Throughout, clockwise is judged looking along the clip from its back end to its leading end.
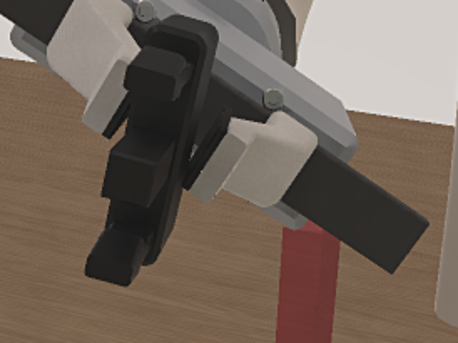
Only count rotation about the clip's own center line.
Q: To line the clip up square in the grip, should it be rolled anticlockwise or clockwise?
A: anticlockwise
